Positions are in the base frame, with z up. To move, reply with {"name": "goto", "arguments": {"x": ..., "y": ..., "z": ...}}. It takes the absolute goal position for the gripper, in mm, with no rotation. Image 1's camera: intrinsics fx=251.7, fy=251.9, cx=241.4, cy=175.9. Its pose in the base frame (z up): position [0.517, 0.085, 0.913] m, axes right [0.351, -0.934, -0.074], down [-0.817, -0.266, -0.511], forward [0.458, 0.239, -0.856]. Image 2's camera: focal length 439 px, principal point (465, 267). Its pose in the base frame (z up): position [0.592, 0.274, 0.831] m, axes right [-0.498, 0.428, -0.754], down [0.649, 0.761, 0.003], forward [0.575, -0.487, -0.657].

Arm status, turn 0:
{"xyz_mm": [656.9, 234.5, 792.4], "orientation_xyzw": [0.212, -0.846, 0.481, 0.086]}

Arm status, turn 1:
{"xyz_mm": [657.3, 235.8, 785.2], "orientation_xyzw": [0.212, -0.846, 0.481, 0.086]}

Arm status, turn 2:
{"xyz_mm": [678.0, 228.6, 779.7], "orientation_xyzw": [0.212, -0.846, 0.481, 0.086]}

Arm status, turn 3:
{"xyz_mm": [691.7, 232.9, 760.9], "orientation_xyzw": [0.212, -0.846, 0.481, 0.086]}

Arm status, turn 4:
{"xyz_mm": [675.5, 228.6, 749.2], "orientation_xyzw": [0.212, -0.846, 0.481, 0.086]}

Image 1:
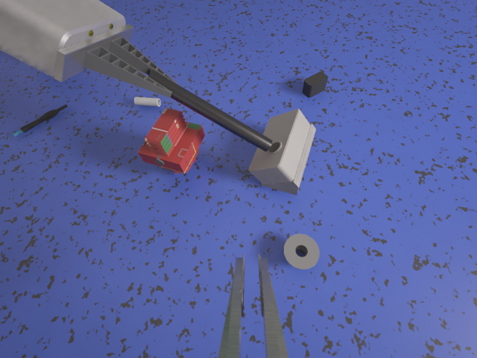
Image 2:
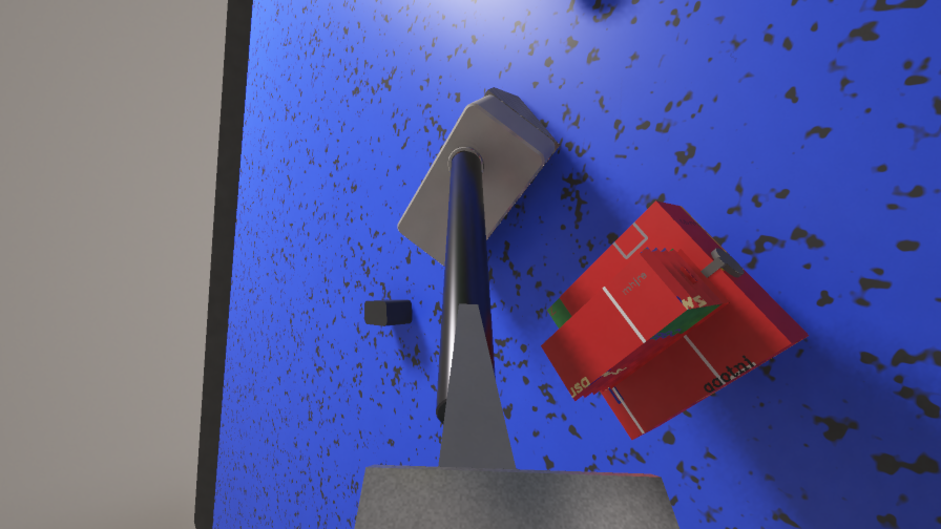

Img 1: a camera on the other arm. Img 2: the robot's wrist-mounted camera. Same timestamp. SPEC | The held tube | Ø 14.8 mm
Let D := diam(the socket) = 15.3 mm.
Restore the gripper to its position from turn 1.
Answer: {"name": "goto", "arguments": {"x": 657.3, "y": 235.8, "z": 785.2}}
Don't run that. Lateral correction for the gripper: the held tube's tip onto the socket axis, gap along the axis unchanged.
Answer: {"name": "goto", "arguments": {"x": 679.1, "y": 227.4, "z": 750.1}}
